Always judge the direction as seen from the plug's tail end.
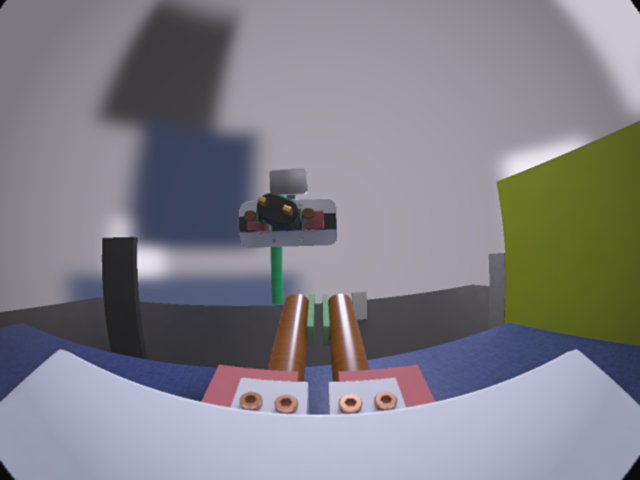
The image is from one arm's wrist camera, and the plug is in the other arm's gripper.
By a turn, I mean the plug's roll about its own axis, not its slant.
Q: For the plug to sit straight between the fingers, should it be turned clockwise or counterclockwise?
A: Clockwise

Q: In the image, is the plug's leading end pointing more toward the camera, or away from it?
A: Toward
